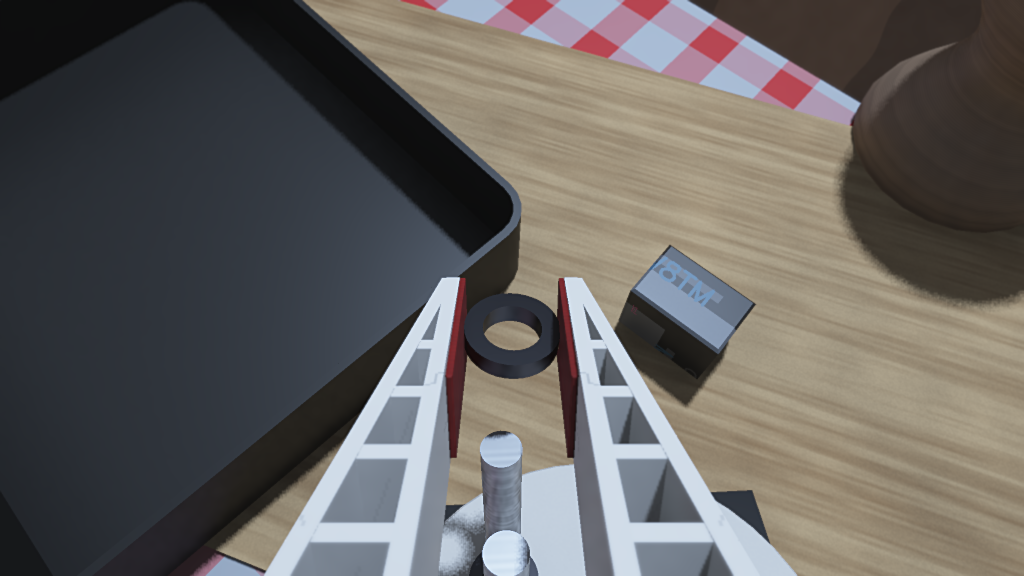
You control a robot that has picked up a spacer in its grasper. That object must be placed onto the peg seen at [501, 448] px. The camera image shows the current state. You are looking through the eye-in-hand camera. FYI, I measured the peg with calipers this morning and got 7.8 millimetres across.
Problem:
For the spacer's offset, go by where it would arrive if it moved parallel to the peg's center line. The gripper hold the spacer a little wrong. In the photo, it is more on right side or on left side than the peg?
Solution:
Right side

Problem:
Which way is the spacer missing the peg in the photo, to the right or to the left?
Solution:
It's missing it to the right.

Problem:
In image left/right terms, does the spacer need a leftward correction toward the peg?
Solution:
Yes

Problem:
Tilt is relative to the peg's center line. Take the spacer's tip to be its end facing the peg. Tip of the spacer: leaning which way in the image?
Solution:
Left

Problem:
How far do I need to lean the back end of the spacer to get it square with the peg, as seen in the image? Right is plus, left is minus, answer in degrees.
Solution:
-3°

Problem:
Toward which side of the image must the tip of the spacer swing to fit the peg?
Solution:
Right

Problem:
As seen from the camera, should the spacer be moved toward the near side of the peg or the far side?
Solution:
near
